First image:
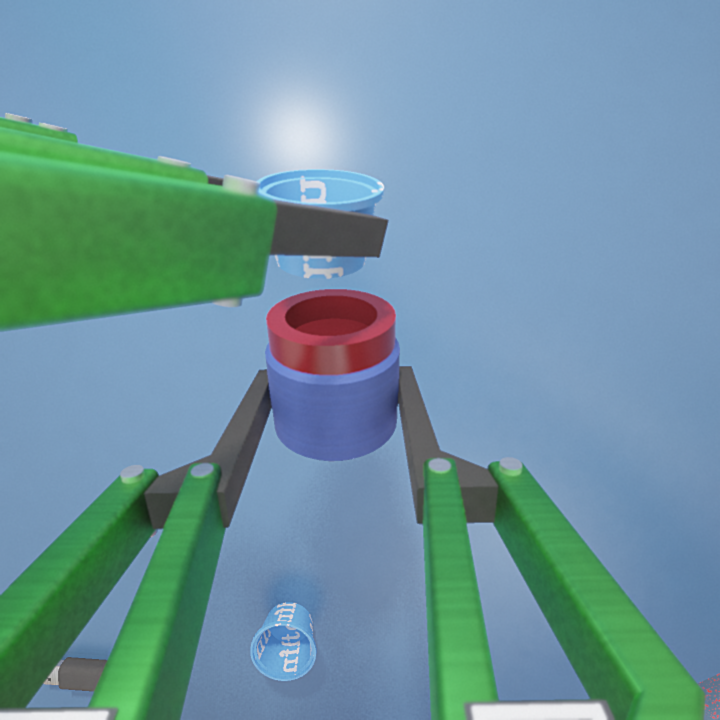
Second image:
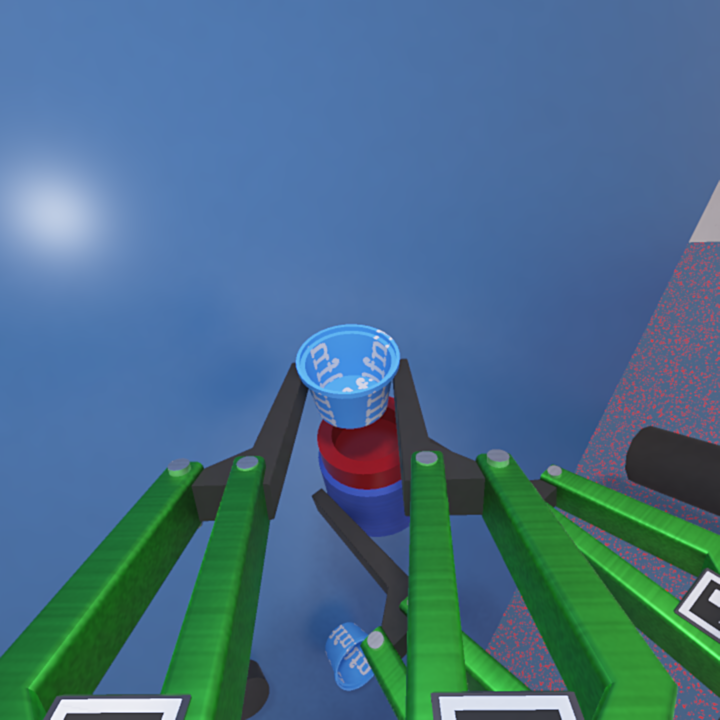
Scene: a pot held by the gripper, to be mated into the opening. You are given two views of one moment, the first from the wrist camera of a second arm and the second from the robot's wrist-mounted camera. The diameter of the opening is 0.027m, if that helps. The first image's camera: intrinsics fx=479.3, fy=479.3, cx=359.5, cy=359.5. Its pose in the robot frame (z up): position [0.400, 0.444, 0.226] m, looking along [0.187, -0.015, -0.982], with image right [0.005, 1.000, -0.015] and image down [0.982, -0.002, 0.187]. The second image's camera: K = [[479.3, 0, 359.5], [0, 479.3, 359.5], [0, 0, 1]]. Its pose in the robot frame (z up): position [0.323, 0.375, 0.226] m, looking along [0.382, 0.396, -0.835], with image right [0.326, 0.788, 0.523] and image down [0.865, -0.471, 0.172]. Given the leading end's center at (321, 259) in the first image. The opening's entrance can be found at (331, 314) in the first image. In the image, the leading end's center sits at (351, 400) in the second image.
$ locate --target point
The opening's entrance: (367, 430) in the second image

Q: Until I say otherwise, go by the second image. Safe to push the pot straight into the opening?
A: Not yet. Swing the pot's rear end 4° left, pivoting on its leading end. Shift the pot 0.4 cm right and 0.1 cm toward the camera. Then slide it straight in.
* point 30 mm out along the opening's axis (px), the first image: (326, 209)
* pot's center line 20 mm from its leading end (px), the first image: (319, 186)
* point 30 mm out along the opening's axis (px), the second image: (357, 370)
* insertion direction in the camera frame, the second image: [0.12, 0.75, 0.65]
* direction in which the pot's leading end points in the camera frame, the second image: [0.05, 0.74, 0.67]
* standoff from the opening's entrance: 1.5 cm
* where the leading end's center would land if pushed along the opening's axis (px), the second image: (357, 429)
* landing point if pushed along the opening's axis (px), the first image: (323, 309)
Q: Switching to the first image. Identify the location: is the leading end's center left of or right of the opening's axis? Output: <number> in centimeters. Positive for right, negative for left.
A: -0.2
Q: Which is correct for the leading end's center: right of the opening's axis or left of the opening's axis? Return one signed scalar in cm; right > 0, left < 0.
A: -0.2
